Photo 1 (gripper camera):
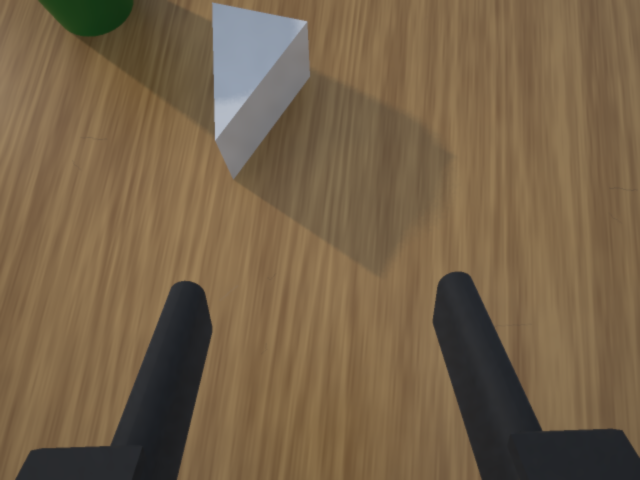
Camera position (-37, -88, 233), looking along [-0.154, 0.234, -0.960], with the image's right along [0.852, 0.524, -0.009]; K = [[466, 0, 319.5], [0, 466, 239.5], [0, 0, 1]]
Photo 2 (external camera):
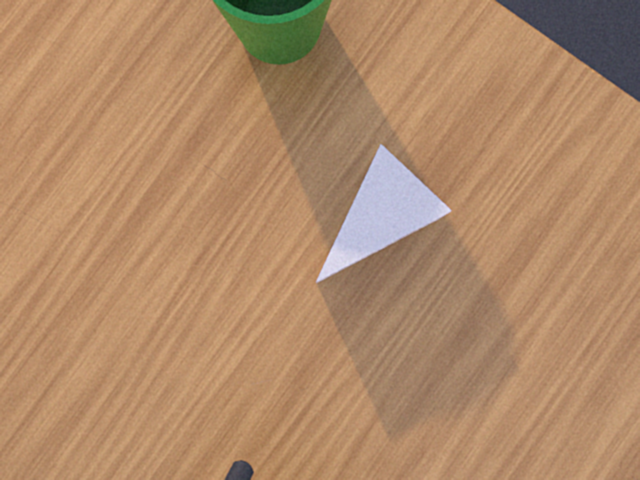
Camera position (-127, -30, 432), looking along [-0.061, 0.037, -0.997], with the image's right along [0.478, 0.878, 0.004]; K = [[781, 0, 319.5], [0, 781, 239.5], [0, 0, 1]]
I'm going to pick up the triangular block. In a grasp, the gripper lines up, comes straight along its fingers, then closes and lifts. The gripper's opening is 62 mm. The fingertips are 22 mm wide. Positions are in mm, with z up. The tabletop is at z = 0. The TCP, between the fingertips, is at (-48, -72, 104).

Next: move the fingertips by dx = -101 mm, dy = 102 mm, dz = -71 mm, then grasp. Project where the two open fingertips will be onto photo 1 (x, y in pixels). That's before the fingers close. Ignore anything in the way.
(197, 51) and (318, 47)

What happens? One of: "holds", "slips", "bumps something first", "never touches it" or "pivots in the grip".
holds

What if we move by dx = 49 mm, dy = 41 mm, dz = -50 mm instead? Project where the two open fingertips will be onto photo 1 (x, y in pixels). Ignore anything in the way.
(405, 301) and (566, 295)

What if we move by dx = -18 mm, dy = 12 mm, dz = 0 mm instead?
(181, 239) and (396, 232)

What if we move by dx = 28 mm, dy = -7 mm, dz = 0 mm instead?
(281, 383) and (515, 375)

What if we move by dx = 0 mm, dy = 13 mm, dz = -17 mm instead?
(246, 280) and (440, 273)

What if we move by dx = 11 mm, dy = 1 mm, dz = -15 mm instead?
(252, 332) and (455, 325)

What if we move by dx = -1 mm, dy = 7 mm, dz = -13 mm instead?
(229, 292) and (431, 285)

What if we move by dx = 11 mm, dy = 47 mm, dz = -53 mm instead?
(329, 241) and (482, 236)
